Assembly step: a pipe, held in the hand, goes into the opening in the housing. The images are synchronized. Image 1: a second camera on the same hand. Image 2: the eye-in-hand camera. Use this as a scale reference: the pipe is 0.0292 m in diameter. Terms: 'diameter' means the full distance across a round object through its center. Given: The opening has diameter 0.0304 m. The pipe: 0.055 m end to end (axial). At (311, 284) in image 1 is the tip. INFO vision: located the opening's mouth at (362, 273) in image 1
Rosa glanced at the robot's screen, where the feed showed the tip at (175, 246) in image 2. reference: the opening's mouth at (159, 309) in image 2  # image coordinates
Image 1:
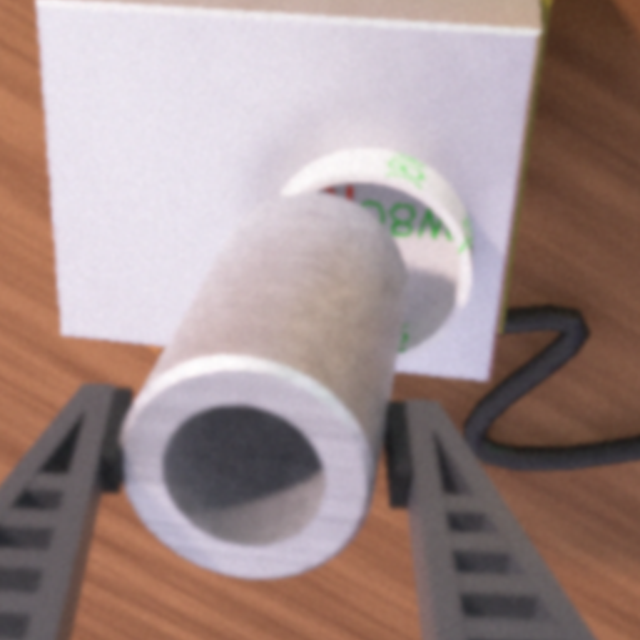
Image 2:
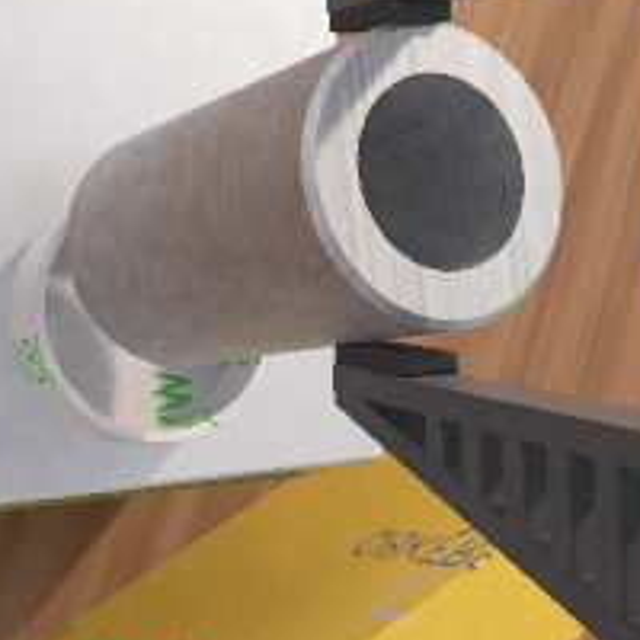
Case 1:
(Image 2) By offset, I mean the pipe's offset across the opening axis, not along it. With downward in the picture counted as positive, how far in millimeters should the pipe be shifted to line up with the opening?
+7 mm
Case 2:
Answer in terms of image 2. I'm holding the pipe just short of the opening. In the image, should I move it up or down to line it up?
down
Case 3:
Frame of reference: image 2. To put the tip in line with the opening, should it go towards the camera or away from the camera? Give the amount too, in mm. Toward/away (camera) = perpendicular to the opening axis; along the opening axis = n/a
2 mm towards
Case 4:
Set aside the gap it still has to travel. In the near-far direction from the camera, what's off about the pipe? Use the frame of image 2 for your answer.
It's too far from the camera.
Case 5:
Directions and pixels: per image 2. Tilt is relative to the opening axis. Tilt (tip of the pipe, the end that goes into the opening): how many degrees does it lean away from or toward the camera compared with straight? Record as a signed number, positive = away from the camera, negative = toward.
-4°
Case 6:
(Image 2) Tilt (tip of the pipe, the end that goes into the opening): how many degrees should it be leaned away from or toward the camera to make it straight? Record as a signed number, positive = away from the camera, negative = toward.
4°
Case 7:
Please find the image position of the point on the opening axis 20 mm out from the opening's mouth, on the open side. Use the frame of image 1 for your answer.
(347, 336)
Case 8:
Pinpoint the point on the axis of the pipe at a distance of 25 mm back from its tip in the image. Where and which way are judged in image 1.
(285, 357)
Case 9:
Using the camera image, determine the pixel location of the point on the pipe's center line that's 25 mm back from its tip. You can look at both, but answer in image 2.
(277, 217)
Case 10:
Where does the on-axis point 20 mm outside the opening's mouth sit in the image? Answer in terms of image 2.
(226, 293)
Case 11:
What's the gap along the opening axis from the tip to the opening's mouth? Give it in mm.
6 mm
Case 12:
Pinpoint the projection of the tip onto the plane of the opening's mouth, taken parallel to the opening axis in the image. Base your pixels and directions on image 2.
(156, 252)
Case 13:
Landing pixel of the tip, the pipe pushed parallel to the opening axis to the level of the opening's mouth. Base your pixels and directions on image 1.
(316, 267)
